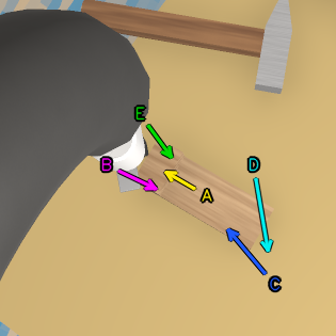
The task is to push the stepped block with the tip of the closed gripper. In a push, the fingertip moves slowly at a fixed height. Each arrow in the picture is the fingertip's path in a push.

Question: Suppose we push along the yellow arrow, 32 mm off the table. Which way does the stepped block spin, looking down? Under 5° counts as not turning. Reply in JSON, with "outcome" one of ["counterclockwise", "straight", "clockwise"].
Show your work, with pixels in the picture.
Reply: The push goes from [194, 188] to [166, 172].
In the picture, it goes mostly left.
The center of mass is at [193, 188].
The push's line passes through the center of mass.
Pushing left, through the center of mass, slides it with almost no turn.
Answer: {"outcome": "straight"}
